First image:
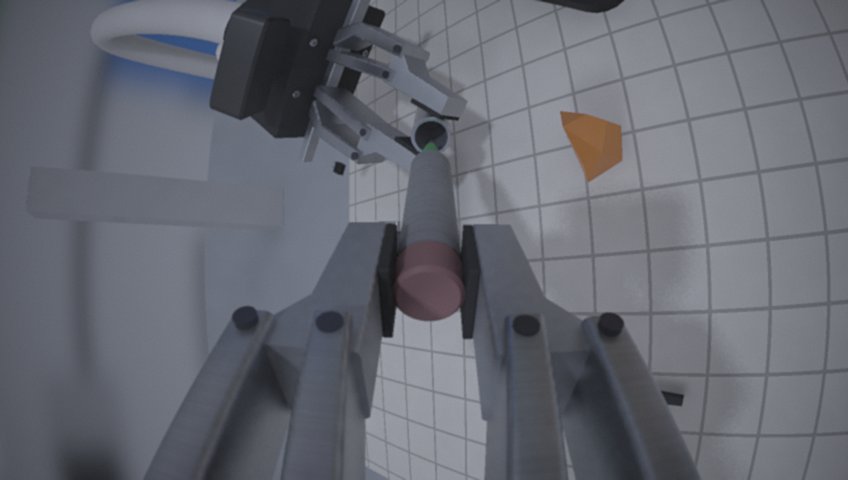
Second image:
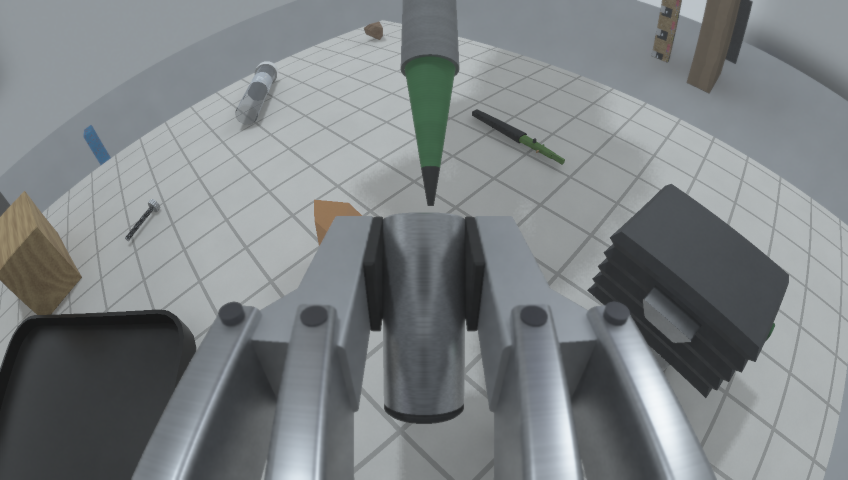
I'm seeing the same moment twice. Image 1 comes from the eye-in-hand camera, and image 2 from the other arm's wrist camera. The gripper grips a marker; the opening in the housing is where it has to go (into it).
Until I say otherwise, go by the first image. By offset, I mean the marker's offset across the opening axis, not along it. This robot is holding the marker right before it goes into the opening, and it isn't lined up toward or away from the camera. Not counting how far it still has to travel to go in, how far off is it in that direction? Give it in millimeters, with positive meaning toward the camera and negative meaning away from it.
-1.8 mm
